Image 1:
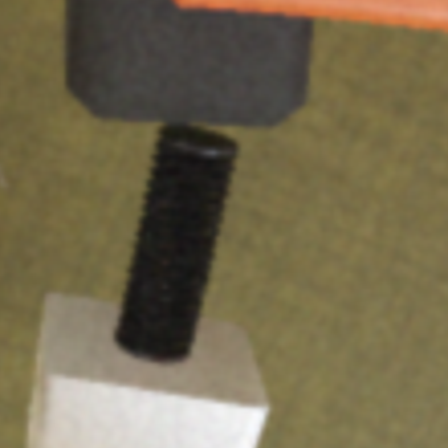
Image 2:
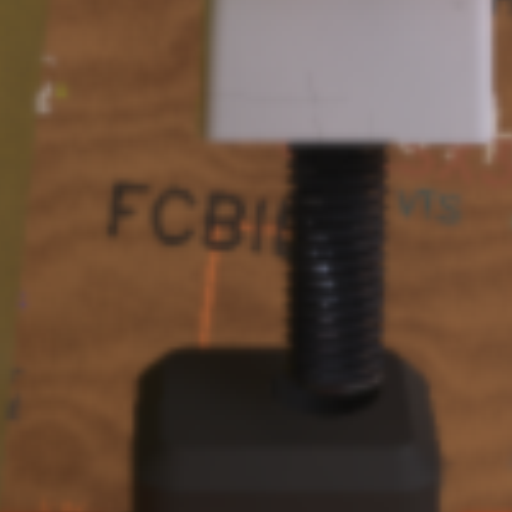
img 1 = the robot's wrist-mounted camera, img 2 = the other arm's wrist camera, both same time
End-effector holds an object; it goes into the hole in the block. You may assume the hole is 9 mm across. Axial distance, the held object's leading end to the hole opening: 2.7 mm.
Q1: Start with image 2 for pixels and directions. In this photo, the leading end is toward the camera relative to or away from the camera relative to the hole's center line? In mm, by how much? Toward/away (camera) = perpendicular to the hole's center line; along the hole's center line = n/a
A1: 2.8 mm toward
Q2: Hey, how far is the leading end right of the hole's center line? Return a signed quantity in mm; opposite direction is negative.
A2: +0.6
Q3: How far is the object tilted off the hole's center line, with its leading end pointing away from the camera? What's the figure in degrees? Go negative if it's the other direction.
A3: -8
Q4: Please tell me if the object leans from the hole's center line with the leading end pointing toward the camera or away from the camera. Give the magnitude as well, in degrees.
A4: 8° toward
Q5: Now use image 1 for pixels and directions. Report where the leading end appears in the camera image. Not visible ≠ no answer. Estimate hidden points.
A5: [199, 136]
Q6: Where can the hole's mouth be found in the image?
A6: [169, 105]
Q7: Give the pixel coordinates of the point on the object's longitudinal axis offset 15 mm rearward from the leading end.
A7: [166, 284]
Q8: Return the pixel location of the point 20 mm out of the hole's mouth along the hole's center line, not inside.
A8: [156, 306]
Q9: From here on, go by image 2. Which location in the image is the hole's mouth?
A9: [325, 388]
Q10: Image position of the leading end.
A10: [333, 376]
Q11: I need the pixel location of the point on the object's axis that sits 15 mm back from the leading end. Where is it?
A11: [337, 193]
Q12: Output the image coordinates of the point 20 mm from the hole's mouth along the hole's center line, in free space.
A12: [332, 159]
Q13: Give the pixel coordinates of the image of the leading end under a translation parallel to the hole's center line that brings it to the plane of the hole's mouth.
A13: [332, 406]
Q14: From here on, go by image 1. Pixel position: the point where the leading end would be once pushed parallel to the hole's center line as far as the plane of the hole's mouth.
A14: [201, 108]
